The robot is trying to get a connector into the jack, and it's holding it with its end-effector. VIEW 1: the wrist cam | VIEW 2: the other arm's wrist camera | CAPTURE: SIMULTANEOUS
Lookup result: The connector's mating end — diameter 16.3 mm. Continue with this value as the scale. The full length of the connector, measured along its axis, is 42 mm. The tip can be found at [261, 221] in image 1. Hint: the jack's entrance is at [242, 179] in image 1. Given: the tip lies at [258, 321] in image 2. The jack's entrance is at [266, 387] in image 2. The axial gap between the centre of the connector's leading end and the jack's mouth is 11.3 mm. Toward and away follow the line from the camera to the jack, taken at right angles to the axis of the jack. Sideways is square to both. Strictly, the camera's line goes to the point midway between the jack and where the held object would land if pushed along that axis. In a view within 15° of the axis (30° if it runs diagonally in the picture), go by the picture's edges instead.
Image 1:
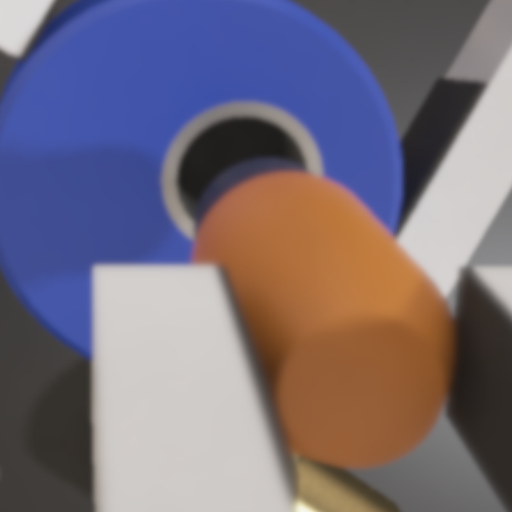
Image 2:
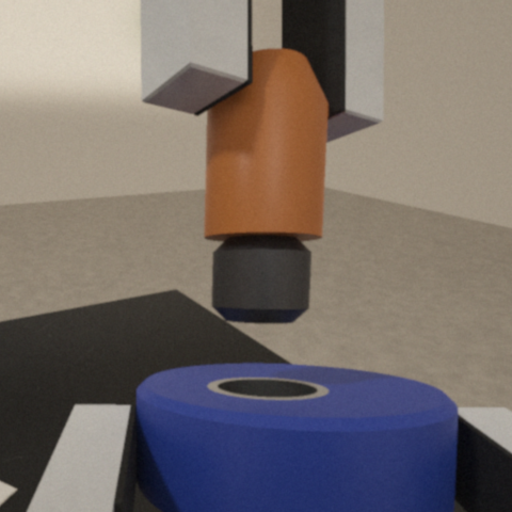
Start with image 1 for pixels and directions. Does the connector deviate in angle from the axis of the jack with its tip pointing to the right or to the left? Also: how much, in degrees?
1° left

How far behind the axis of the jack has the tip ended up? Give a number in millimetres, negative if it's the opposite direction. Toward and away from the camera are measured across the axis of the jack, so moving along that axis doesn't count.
1.6

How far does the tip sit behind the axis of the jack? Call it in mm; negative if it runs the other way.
1.6

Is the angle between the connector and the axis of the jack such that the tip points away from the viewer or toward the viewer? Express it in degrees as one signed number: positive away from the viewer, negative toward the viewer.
1
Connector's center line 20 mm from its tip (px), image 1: [299, 286]
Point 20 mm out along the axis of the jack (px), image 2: [268, 269]
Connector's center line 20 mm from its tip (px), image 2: [262, 201]
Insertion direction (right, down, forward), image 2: [0.00, 1.00, 0.06]
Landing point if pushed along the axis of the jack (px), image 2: [257, 386]
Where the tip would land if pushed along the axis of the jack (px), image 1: [245, 191]

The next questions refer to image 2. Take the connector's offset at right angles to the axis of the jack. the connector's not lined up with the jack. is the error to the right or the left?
to the left

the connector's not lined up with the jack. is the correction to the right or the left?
to the right
